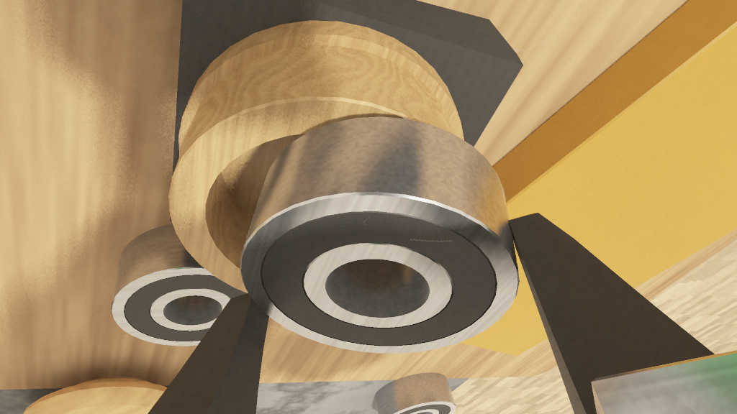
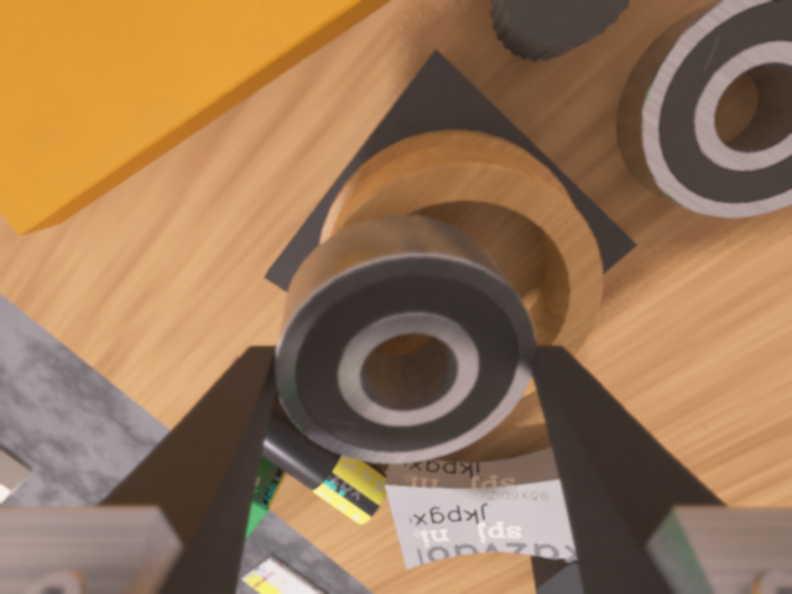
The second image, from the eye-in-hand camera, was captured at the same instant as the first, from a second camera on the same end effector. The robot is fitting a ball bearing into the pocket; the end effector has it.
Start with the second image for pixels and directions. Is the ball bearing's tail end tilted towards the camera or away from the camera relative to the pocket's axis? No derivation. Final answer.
Away

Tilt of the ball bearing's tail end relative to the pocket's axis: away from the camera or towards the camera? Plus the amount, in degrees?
2° away

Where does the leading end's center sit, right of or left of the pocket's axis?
Left

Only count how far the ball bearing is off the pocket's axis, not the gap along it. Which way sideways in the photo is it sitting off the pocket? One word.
left

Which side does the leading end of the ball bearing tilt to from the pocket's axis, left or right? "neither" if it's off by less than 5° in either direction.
Left

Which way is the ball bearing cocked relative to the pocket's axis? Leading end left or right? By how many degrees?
7° left

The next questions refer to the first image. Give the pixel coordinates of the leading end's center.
[382, 215]

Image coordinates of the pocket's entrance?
[324, 226]

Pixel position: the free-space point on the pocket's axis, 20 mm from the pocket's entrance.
[323, 312]

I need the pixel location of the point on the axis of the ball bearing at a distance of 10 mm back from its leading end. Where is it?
[379, 258]

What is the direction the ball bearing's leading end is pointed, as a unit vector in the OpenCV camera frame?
[0.07, -0.72, 0.69]

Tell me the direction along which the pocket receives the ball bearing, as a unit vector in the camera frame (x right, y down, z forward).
[-0.06, -0.71, 0.70]

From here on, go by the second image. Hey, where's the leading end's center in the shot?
[397, 321]

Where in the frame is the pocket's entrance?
[457, 308]

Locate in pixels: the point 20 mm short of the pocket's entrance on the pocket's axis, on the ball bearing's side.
[471, 369]

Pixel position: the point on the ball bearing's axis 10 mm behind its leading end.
[404, 350]

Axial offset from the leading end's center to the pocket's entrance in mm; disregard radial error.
3.0 mm

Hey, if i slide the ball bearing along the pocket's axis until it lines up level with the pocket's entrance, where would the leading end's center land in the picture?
[397, 313]

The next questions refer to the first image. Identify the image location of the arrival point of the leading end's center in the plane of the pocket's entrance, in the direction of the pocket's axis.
[380, 204]

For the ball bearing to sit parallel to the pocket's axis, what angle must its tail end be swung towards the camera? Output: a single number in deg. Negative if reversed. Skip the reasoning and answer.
1

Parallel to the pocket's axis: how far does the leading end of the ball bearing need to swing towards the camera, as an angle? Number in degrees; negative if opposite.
-1

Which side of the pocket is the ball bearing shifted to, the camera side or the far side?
The camera side, 5.5 mm.

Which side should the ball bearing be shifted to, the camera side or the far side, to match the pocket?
The far side, 5.5 mm.
